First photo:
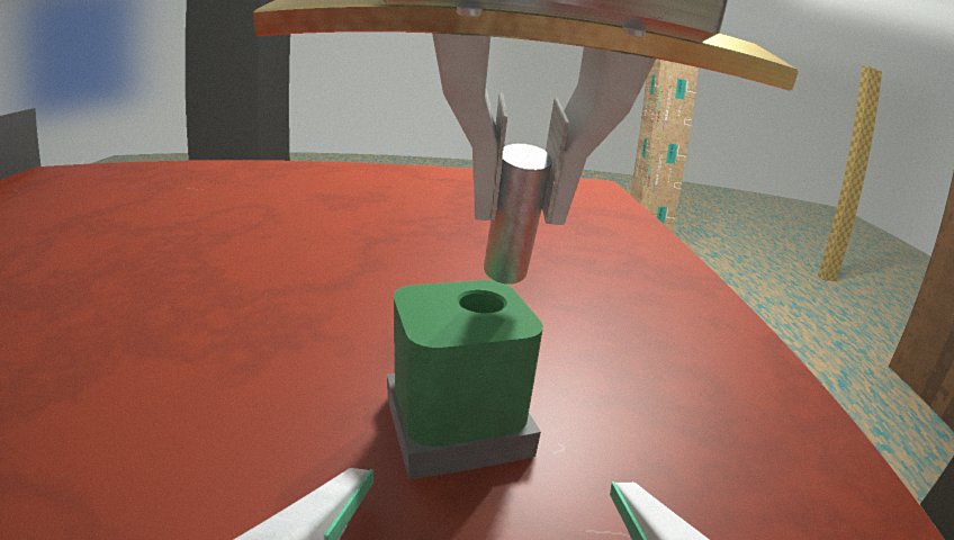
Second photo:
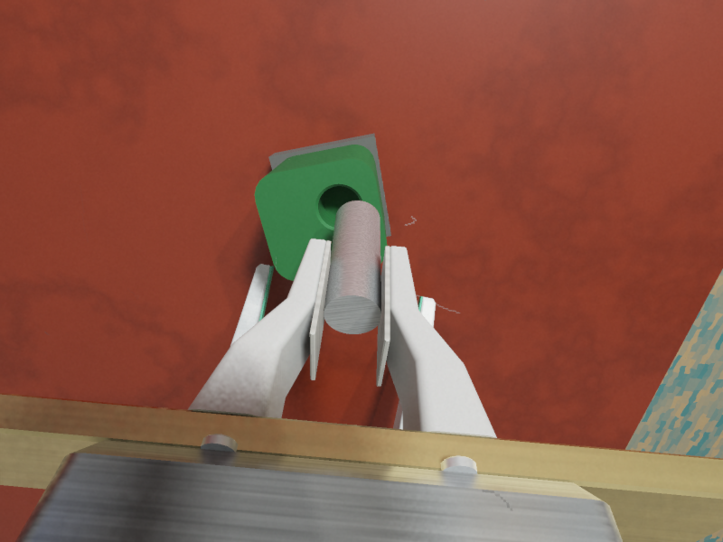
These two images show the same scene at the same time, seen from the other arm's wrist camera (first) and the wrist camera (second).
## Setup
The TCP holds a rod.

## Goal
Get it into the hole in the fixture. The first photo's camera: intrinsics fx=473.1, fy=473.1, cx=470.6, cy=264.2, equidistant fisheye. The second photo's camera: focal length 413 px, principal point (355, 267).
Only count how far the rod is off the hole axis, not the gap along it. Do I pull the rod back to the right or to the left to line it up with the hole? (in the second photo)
left
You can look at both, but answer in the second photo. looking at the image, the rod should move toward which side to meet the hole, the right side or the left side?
the left side
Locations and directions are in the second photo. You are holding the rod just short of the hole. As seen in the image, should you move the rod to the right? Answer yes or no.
No
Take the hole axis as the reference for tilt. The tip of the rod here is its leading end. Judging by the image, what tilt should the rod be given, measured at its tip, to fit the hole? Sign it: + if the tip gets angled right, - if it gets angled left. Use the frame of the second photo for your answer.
3°
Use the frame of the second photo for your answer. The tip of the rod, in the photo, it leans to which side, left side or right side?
left
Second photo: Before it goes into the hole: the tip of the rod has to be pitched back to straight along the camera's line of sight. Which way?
Away from the lens
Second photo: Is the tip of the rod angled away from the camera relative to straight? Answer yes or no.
no
